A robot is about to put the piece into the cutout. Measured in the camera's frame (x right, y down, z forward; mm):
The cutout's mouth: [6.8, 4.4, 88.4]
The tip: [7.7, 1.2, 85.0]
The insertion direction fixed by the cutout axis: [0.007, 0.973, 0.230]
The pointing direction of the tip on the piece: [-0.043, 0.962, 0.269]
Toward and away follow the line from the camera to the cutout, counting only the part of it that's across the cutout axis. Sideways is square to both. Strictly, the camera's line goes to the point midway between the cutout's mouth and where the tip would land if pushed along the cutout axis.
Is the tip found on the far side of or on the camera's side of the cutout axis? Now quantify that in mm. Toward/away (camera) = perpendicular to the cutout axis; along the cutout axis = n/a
2.5 mm to the camera's side

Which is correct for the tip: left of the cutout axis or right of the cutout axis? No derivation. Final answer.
Right

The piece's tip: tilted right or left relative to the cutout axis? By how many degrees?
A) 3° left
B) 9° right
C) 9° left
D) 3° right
A

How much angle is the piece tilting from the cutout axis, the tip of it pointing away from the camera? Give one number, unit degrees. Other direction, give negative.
2
